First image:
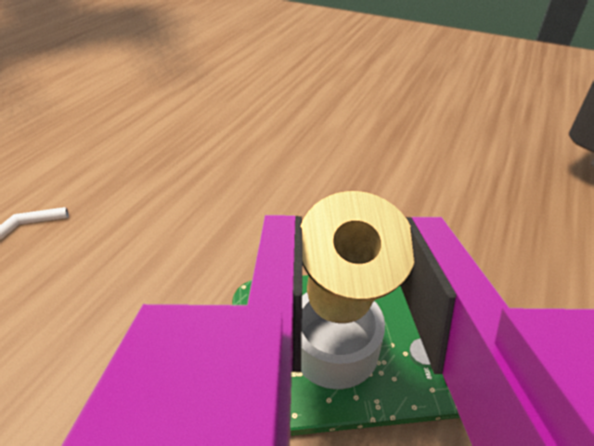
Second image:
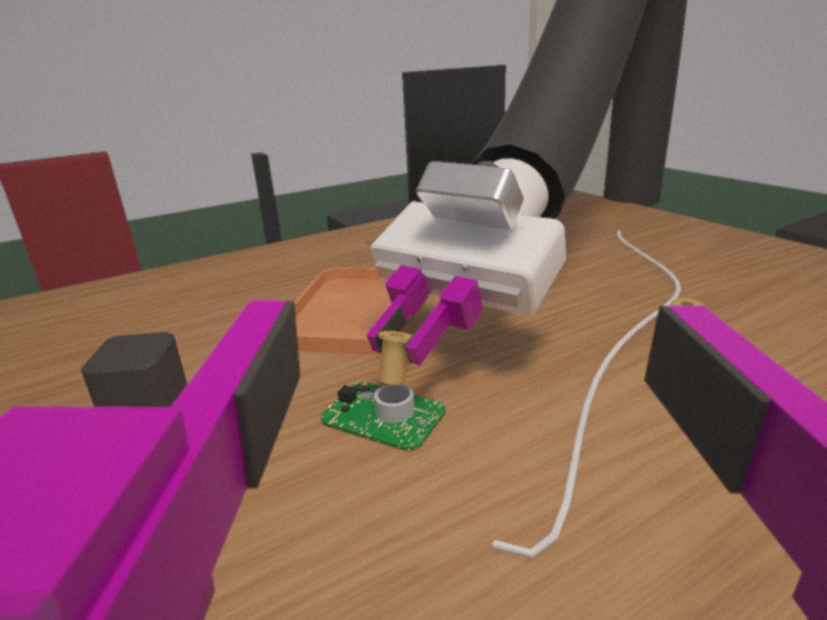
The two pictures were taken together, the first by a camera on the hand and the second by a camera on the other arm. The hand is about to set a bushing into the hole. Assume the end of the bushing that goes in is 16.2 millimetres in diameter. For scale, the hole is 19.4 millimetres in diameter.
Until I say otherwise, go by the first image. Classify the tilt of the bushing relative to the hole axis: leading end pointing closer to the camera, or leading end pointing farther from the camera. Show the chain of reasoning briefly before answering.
Leading end at [340, 290]
20 mm back along its center line: [351, 258]
If it were straight, that would be at [347, 230]
The difference has a component of 23.1 px closer to the camera
At about 3.41 px/mm, that's 23.1 / 3.41 = 6.8 mm
Its back end leans asin(6.8 / 20) = 20° that way, so its leading end points farther from the camera
So: farther
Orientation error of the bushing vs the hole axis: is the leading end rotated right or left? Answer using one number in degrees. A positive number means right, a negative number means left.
-4
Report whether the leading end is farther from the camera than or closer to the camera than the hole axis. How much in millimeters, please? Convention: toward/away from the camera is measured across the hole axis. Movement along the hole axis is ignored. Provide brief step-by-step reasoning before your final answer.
The first image: leading end at [340, 290], hole at [337, 321]
The second image: leading end at [391, 380], hole at [393, 394]
Let g be the gap along the axis, d the offset away from the first image's camera, and s the offset to the right in the first image
s ≈ -0.1 mm
In the first image it looks 7.2 mm out along the axis: 0.58 g + 0.81 d = 7.2
In the second image it looks 8.5 mm out along the axis: 0.83 g - 0.39 d + 0.41 s = 8.5
Solving: g = 10.8 mm, d = 1.1 mm
So: 1.1 mm farther
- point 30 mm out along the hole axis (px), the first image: [347, 236]
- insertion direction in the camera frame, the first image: [-0.01, 0.74, 0.67]
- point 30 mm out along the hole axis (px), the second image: [390, 352]
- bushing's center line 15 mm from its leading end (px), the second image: [394, 356]
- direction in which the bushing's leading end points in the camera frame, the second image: [-0.13, 0.98, 0.14]
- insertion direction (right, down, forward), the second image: [0.05, 0.90, 0.43]
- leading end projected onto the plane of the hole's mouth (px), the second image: [392, 395]
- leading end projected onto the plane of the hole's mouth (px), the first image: [337, 317]
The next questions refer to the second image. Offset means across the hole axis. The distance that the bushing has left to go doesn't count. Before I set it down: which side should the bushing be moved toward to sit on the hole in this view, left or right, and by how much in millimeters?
Right, 0.7 millimeters
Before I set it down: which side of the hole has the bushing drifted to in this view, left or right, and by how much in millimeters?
Left, 0.7 millimeters
